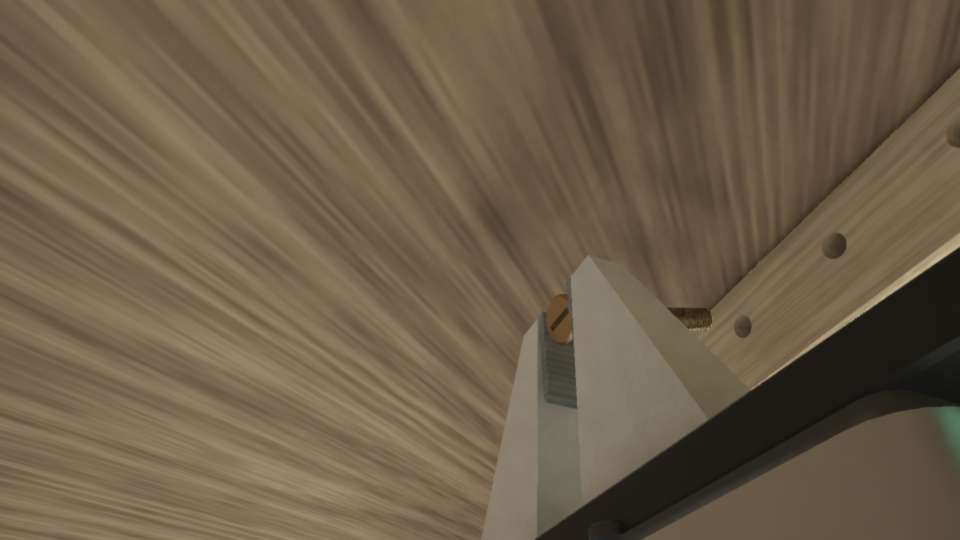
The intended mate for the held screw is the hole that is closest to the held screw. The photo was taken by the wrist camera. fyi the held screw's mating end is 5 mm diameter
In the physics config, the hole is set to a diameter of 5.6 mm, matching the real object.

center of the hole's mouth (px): [742, 326]
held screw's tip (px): [704, 319]
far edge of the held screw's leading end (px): [696, 318]
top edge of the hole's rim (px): [743, 314]
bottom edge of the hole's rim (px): [741, 337]
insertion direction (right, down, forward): [0.93, 0.09, 0.35]
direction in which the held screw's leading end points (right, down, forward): [0.88, 0.04, 0.47]
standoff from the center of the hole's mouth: 20 mm
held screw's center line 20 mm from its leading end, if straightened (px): [625, 313]
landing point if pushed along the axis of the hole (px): [776, 324]

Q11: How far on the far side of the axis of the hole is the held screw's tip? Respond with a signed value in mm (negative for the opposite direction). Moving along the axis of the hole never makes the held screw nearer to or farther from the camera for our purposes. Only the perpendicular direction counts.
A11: -10

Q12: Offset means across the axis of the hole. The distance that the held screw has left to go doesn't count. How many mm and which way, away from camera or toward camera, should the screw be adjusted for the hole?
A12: 10 mm away from the camera.

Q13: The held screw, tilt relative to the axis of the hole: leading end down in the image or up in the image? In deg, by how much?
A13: 3° up

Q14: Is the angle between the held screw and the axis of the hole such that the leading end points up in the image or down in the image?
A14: up

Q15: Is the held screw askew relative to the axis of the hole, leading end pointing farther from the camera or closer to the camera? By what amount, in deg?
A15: 7° farther

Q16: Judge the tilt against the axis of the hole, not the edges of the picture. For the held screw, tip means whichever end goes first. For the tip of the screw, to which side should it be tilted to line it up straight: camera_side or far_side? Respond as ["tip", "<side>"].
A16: ["tip", "camera_side"]
